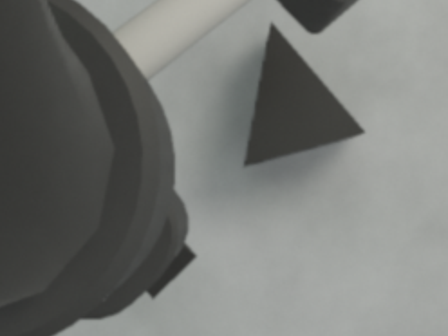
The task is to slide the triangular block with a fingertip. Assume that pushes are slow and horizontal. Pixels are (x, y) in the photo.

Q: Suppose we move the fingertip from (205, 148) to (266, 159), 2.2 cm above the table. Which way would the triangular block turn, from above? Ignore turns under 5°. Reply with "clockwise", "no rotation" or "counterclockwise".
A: counterclockwise

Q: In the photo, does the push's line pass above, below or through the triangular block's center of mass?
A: Below it

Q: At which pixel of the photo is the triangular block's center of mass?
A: (290, 110)
